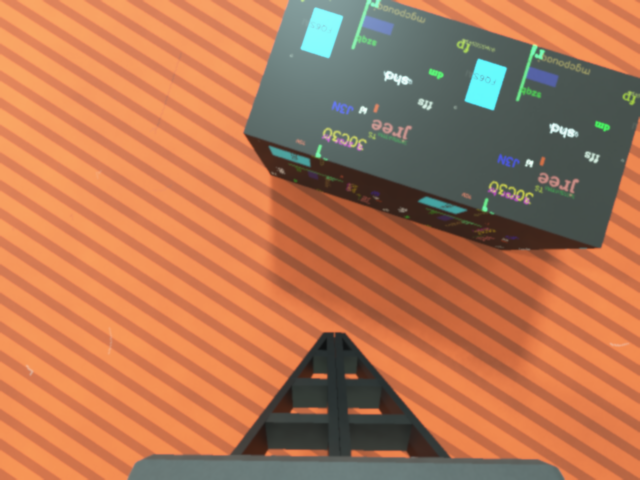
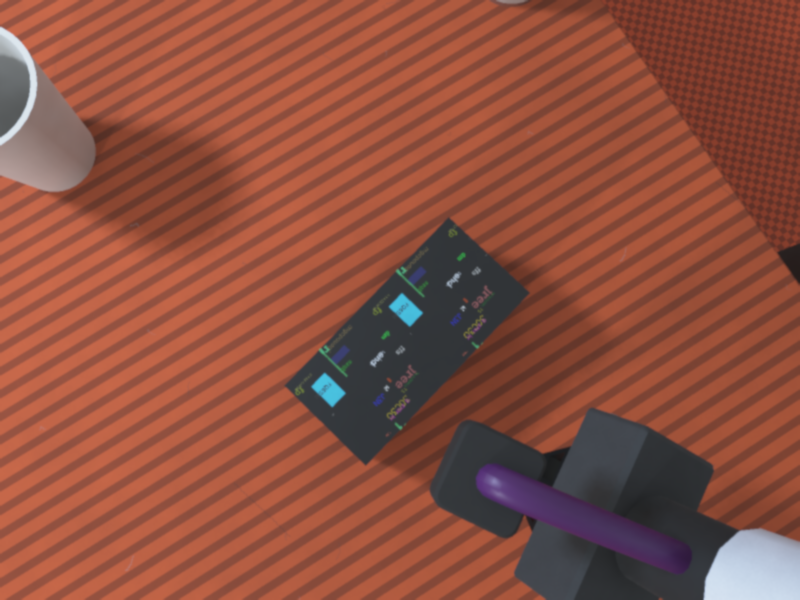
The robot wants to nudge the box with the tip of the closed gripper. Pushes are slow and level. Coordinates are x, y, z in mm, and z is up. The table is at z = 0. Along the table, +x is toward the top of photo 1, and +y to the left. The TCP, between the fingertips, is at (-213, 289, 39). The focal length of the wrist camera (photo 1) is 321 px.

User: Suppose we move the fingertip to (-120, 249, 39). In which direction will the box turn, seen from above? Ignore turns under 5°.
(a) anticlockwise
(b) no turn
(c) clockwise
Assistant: b

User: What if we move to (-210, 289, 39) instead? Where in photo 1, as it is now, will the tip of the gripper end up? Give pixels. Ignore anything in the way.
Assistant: (333, 332)
